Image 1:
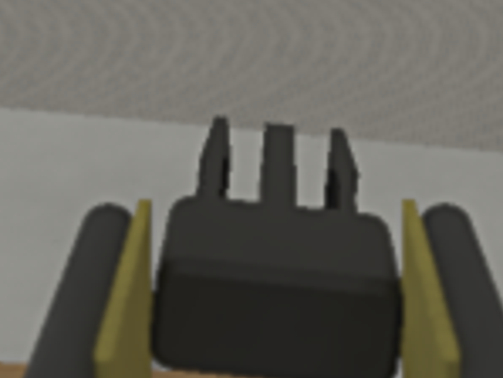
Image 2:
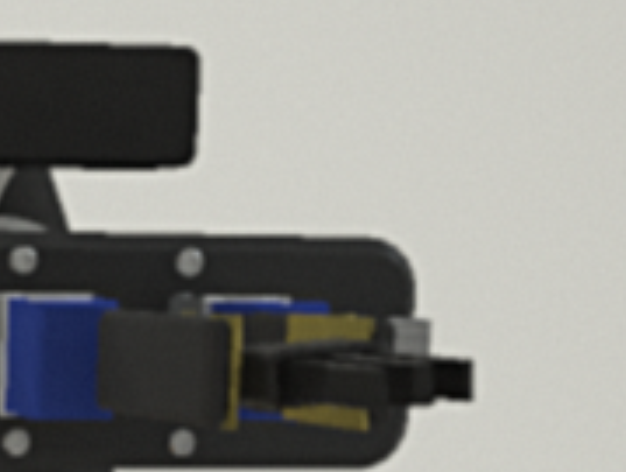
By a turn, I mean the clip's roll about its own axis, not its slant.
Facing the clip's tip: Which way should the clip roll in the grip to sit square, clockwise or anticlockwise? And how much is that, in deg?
clockwise, 6°
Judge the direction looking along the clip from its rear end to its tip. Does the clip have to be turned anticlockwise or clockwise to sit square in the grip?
anticlockwise
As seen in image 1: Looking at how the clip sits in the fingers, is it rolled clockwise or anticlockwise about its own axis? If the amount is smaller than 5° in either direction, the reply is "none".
clockwise
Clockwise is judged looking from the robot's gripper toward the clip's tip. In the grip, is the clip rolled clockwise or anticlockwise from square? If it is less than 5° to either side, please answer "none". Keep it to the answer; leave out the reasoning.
clockwise
